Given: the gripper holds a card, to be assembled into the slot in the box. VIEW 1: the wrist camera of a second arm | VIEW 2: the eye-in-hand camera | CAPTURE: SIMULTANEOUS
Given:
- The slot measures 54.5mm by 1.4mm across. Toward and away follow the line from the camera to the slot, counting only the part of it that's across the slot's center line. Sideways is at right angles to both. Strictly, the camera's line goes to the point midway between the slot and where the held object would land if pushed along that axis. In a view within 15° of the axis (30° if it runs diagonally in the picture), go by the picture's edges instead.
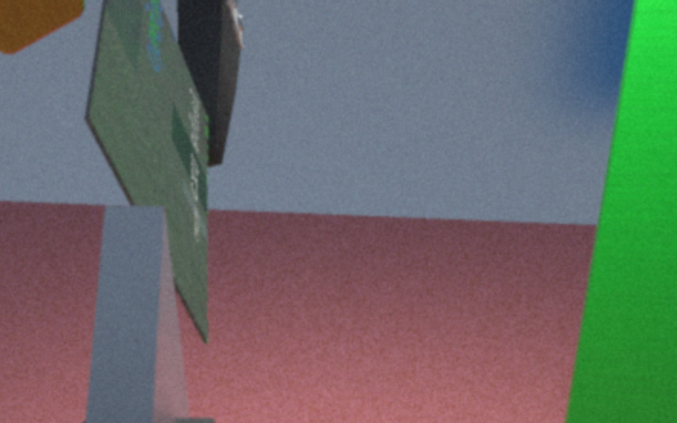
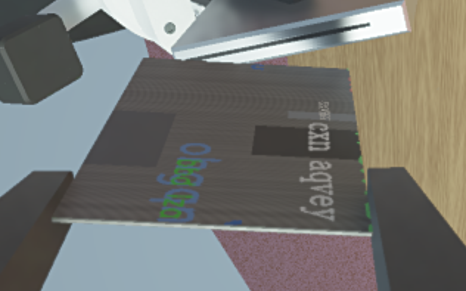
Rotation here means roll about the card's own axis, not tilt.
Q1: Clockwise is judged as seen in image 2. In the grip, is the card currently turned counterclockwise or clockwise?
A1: clockwise
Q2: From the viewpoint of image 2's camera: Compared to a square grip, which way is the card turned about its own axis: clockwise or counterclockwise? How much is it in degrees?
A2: clockwise, 4°
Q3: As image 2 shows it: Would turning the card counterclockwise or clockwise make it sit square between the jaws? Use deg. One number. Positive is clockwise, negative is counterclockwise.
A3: -4
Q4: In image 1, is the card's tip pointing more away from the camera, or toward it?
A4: toward
